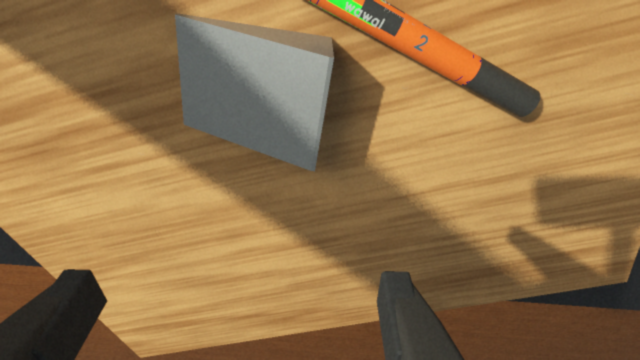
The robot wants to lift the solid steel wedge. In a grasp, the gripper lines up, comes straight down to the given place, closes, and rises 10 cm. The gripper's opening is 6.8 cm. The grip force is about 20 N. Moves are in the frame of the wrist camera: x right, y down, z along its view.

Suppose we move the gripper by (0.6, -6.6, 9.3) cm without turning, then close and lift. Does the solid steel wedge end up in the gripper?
No
